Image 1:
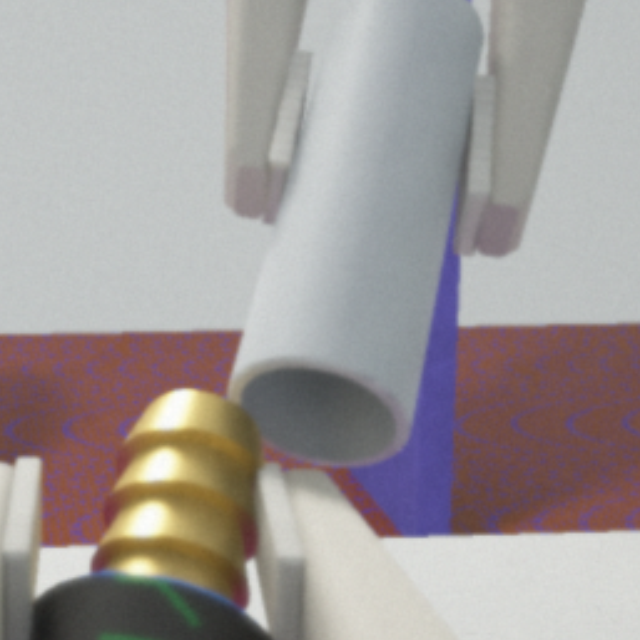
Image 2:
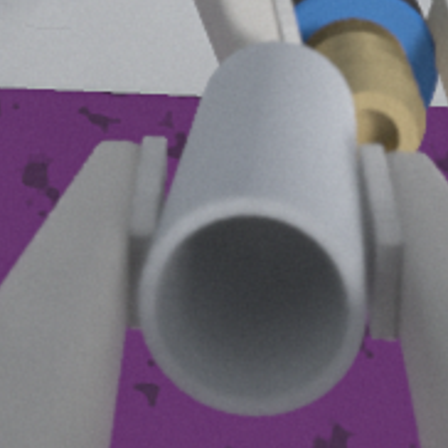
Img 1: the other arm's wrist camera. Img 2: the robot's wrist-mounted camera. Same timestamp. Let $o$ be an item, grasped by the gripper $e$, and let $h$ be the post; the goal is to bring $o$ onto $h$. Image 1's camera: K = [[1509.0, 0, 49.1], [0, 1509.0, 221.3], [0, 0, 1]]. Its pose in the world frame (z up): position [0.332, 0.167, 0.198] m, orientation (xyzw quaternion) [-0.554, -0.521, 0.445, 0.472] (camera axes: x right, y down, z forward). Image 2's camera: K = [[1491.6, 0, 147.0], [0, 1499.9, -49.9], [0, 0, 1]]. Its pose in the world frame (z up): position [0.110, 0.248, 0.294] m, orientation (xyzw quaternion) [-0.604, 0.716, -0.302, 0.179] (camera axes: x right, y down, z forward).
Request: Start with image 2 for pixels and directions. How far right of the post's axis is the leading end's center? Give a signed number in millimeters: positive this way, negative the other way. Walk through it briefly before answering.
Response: Leading end at x=277, y=116, post at x=368, y=139
Gap along the axis ≈ 1.7 mm
Pushed straight on, it lands at x=276, y=110
Its miss has a component of 85.8 px left
Scale that way ≈ 8.91 px/mm
Offset = 85.8 / 8.91 = 9.6 mm
=> -9.6
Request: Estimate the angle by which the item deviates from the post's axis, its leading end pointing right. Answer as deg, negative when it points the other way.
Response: 3
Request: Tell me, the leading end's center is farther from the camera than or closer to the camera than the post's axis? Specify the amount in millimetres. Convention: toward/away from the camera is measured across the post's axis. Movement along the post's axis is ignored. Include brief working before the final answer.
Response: Image 2: leading end at x=277, y=116, post at x=368, y=139
Image 1: leading end at x=317, y=415, post at x=202, y=429
Let g be the gap along the axis, d the offset away from image 2's camera, and s the offset to the right in image 2
s ≈ -9.6 mm
In image 2 it looks -4.6 mm out along the axis: 0.37 g + 0.93 d + 0.07 s = -4.6
In image 1 it looks 3.7 mm out along the axis: 0.79 g - 0.61 d + 0.07 s = 3.7
Solving: g = 1.7 mm, d = -4.9 mm
=> 4.9 mm closer
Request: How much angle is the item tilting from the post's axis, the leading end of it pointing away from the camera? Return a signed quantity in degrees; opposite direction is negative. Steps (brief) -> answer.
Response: If it were straight, the item would be seen about 21° from end-on
It's seen about 15° from end-on
Its tail end leans 21 - 15 = 6° closer to the camera, so its leading end points farther from the camera
=> 6
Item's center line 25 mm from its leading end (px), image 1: x=363, y=220
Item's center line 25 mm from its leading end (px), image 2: x=267, y=185
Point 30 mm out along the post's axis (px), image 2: x=396, y=257
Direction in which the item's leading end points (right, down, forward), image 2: [0.12, -0.16, 0.98]
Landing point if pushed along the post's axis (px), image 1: x=314, y=430
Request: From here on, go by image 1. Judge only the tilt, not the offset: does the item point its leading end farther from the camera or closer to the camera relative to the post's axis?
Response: Farther
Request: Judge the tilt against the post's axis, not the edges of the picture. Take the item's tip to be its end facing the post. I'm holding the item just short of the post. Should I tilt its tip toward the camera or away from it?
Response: Toward the camera.
